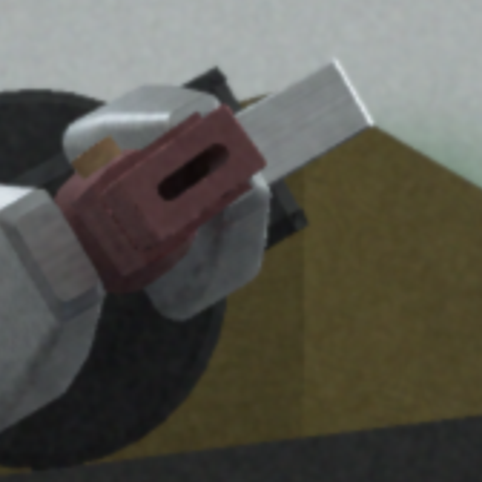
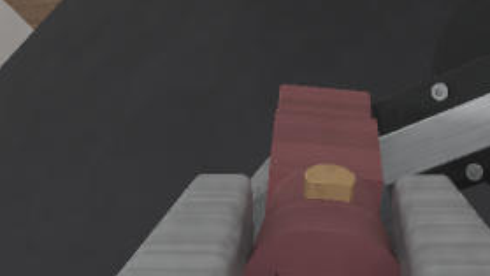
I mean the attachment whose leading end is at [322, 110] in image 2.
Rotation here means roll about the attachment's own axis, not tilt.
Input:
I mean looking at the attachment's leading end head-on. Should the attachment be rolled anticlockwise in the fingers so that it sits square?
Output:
No
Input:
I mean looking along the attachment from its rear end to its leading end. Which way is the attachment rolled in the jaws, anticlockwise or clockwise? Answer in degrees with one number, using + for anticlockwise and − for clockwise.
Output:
-5
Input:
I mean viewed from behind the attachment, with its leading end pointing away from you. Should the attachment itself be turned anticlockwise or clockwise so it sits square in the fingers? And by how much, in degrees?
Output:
5° anticlockwise
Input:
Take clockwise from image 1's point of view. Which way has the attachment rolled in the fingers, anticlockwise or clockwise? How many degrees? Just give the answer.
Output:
5° anticlockwise
